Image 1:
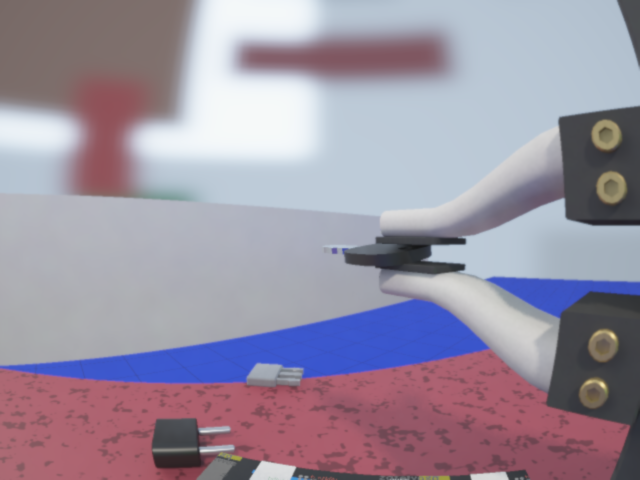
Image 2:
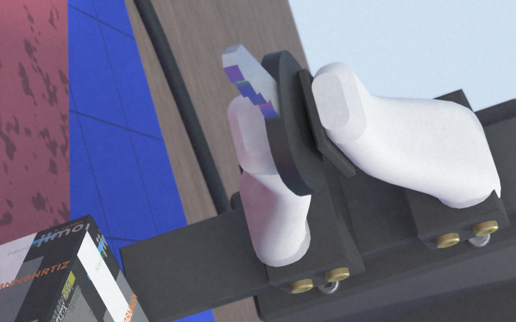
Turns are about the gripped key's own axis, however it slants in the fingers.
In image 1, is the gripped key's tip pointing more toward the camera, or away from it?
Away

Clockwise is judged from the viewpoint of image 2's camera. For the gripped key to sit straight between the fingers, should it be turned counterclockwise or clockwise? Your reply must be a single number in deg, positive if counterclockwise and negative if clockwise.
8
